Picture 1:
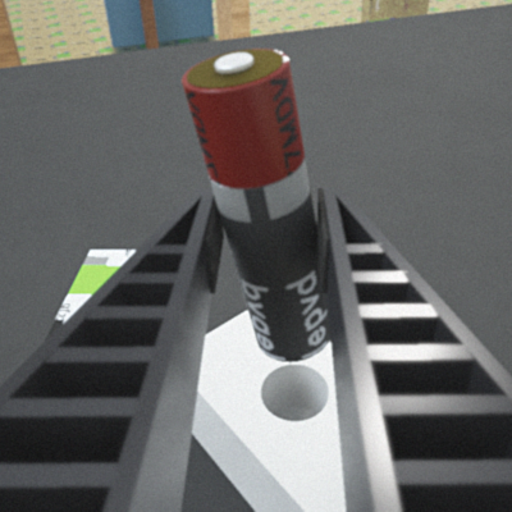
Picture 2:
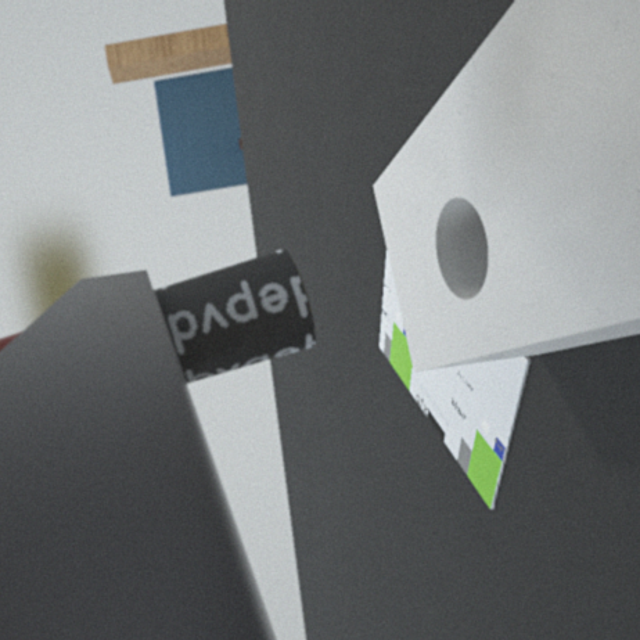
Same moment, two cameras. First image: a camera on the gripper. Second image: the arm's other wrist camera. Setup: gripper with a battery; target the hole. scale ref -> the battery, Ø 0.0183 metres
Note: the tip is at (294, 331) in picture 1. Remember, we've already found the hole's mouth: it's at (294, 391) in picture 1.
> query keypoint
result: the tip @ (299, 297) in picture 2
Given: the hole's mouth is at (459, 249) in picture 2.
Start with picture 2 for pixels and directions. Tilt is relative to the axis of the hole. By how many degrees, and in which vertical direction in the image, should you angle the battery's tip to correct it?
9° down
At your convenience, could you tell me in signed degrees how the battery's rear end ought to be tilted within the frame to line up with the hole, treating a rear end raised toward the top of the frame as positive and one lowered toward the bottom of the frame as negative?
+9°
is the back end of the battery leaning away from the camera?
yes
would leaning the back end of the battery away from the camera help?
no
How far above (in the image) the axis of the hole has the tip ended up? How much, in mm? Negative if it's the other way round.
-4
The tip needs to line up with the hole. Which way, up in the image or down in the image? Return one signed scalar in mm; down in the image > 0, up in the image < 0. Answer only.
-4
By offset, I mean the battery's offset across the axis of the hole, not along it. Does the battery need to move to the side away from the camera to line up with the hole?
Yes
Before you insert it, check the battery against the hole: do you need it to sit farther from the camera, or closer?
Farther
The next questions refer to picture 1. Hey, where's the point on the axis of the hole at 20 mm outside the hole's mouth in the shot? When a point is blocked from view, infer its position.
(295, 341)
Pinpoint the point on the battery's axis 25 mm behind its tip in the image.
(276, 250)
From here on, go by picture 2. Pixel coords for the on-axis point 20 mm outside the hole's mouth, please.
(352, 265)
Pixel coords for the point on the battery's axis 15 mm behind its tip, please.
(218, 321)
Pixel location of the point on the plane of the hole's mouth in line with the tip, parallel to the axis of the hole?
(482, 269)
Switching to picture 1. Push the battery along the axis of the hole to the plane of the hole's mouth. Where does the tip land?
(294, 417)
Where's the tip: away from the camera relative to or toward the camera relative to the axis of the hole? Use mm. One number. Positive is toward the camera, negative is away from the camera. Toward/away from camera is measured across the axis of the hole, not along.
8
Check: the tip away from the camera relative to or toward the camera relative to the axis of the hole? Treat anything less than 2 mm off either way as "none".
Toward
